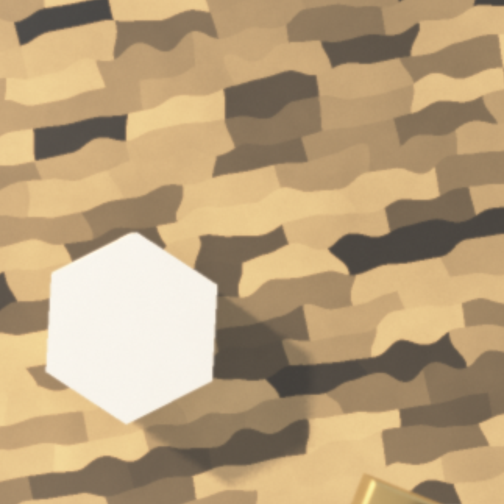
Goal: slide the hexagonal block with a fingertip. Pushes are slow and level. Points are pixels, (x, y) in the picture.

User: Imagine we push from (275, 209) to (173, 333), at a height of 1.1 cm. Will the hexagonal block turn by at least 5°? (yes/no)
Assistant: yes
